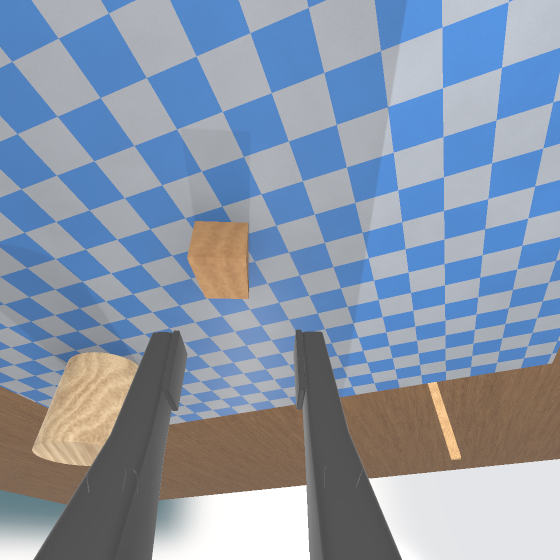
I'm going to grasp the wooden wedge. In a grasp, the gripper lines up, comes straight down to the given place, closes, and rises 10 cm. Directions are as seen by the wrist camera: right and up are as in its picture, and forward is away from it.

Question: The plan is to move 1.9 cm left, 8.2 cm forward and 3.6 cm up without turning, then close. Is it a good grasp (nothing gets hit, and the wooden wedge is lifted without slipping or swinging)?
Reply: Yes.
